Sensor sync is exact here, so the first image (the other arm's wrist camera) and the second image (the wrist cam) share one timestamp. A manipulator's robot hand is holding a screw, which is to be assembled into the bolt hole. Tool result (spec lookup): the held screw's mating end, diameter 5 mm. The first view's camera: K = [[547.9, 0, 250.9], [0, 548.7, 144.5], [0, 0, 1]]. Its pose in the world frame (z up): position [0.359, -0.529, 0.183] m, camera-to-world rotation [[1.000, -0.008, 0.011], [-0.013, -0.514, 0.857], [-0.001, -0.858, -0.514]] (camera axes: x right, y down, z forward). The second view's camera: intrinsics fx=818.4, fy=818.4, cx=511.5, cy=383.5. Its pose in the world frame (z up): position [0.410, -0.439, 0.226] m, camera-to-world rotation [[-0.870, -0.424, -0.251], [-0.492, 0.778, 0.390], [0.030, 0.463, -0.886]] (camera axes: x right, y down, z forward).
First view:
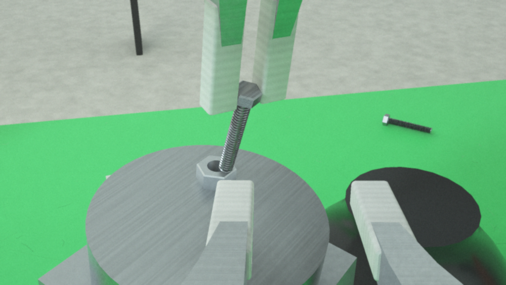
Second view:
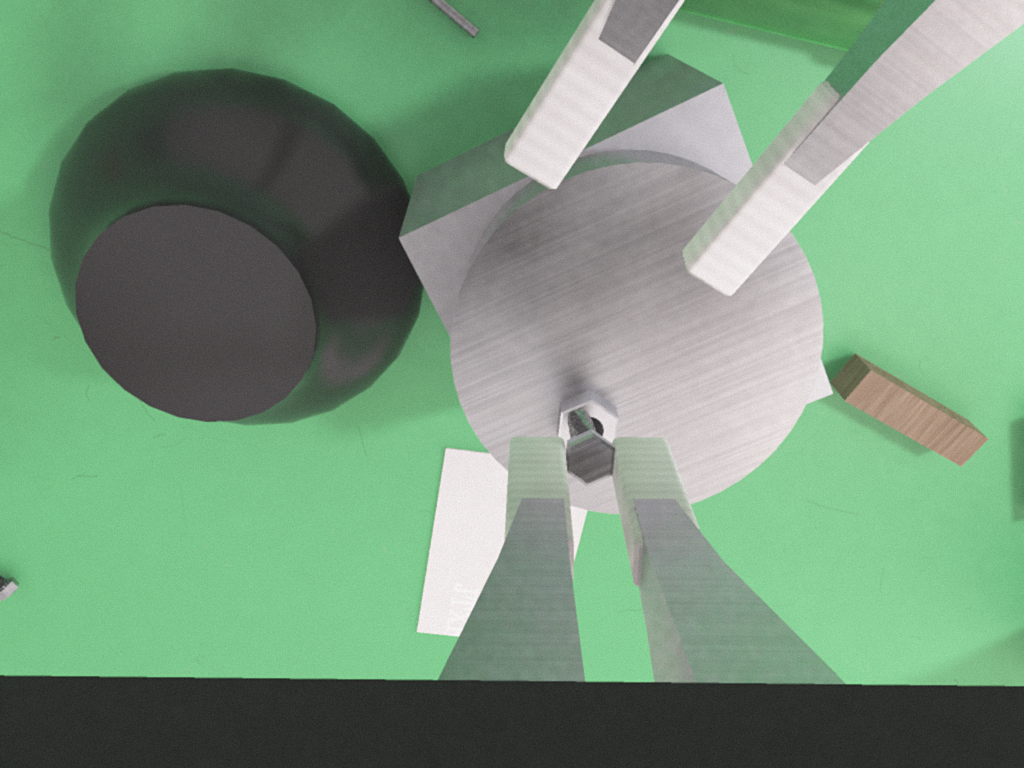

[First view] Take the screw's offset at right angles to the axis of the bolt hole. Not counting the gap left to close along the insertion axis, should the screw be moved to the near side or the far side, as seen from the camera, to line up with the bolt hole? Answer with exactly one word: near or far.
far
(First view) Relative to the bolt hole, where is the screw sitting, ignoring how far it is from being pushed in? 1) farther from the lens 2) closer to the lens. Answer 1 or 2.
2
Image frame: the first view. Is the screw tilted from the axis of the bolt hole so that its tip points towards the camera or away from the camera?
away
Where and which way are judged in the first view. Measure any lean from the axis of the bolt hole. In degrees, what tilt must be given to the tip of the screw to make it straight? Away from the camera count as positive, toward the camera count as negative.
-11°
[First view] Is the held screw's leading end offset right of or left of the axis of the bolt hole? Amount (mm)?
right, 3.1 mm
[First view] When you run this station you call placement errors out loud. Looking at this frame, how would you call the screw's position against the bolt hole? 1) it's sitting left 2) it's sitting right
2
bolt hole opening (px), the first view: (216, 166)
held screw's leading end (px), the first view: (225, 167)
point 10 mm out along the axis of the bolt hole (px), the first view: (218, 141)
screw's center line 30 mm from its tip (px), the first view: (244, 102)
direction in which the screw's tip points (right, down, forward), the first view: [-0.22, 0.67, 0.71]
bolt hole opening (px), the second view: (588, 430)
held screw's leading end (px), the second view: (579, 420)
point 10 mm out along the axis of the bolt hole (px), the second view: (591, 452)
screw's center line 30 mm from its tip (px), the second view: (588, 452)
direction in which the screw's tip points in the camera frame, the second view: [0.03, -0.14, 0.99]
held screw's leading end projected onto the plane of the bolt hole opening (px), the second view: (578, 418)
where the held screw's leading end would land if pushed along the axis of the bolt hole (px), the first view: (225, 169)
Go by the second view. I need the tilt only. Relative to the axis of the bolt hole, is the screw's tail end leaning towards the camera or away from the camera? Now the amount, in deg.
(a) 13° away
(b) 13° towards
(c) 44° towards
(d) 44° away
b
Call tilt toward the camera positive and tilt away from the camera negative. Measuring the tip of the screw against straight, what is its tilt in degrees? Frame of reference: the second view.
-13°
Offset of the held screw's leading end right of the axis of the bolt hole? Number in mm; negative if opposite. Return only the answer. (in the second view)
-1.5
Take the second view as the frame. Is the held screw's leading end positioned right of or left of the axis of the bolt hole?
left
